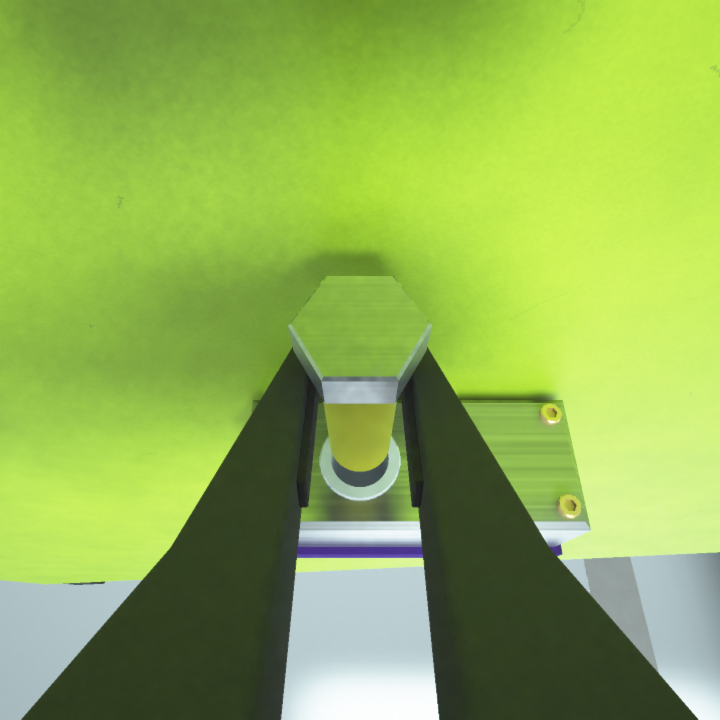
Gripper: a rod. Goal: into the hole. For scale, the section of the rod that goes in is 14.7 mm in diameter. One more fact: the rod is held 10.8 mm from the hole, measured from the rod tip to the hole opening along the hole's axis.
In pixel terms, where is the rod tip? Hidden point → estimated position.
(359, 444)
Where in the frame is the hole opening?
(360, 458)
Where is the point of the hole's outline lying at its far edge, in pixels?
(360, 431)
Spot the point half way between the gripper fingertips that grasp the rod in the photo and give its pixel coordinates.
(360, 348)
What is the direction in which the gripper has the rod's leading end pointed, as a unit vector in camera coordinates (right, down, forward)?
[0.00, 0.49, 0.87]
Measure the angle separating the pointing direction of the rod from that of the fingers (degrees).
66
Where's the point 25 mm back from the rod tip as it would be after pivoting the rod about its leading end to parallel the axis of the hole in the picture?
(359, 403)
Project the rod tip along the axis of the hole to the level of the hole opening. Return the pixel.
(359, 457)
